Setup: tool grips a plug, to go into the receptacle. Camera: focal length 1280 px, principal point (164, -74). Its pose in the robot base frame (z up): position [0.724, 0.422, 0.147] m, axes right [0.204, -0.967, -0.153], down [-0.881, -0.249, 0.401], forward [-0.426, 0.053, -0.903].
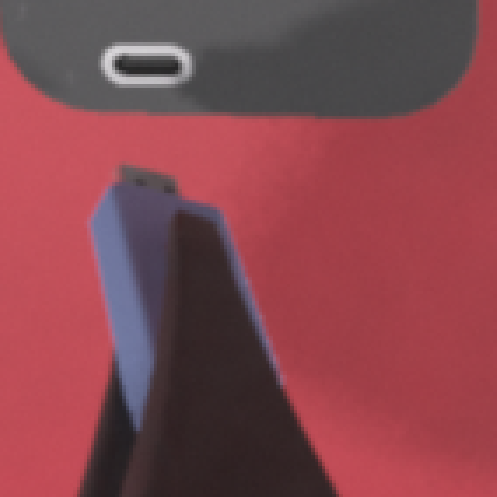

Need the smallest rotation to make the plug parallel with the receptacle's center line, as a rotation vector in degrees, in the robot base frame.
[-20, -1, 0]
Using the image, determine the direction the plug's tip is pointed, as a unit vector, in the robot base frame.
[-0.02, 0.34, -0.94]
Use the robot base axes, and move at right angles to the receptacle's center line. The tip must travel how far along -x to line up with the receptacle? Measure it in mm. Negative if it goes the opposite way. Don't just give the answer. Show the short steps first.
Move right ≈ -3.7 mm, along [-0.05, -1.00, 0.00]
Move to the far side ≈ -5.4 mm, along [-1.00, 0.05, 0.00]
x: -3.7 × -0.05 + -5.4 × -1.0 = 5.6 mm
Answer: -5.6
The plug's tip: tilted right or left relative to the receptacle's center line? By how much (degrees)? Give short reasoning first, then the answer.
Tip at (145, 176)
10 mm back along its center line: (161, 232)
If it were straight, that would be at (130, 229)
The difference has a component of 30.8 px right
At about 9.2 px/mm, that's 30.8 / 9.2 = 3.3 mm
Its back end leans asin(3.3 / 10) = 19° that way, so its tip points left
Answer: 19 degrees left
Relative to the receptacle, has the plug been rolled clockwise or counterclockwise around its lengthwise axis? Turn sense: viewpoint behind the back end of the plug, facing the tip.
Clockwise
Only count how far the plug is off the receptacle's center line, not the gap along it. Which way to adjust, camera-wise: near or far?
Near.
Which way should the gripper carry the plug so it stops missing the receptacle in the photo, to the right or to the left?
It should carry it to the left.
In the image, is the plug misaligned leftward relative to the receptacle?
No
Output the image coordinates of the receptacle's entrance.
(147, 65)
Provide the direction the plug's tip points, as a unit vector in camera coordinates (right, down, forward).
[-0.19, -0.44, 0.88]
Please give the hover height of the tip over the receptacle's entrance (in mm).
14.7
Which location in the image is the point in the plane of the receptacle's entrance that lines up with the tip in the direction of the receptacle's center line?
(164, 109)
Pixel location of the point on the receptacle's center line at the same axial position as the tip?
(126, 129)
